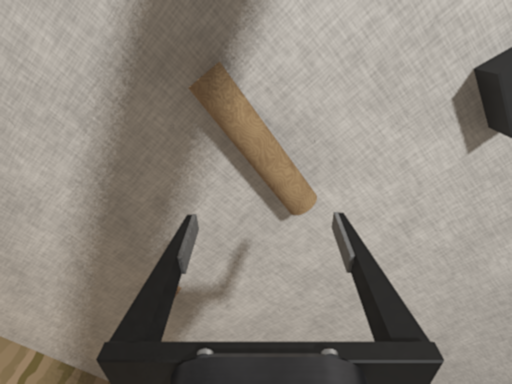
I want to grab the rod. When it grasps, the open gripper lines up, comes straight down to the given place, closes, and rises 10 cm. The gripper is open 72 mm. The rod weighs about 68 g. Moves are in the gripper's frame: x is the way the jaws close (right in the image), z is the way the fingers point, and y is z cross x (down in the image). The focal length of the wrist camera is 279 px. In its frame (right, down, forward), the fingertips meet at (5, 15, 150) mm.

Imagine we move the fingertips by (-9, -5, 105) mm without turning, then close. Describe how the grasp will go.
It slips out of the fingers as they lift.

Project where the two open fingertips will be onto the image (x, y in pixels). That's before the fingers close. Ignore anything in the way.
(210, 141) and (294, 139)

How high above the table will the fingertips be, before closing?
20 mm

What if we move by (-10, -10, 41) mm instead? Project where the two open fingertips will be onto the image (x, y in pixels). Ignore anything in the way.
(192, 170) and (303, 167)

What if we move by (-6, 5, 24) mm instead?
(197, 203) and (313, 202)

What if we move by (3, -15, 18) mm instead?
(204, 180) and (333, 178)

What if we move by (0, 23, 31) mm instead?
(211, 220) and (318, 218)
